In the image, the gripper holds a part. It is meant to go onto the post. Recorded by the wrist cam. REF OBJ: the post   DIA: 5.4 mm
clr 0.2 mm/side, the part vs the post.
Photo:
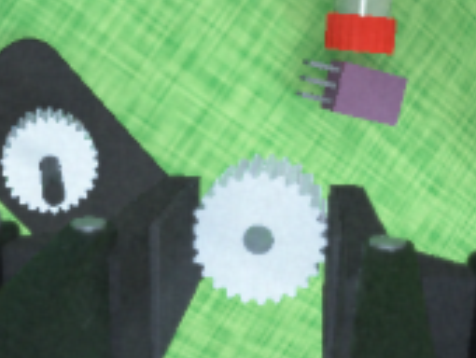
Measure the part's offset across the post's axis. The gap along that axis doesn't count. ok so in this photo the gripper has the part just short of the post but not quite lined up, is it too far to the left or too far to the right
too far to the right

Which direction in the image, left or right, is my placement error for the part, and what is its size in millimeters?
Right, 45 mm

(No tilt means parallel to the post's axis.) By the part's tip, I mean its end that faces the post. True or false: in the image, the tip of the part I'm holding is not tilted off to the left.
True

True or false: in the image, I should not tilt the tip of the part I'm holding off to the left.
False

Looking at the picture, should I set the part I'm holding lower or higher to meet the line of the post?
higher
